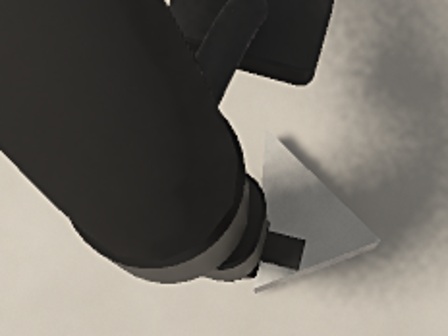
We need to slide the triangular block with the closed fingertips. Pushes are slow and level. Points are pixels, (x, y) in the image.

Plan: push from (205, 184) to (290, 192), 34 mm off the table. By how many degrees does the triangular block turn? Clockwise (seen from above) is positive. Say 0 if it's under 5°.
21
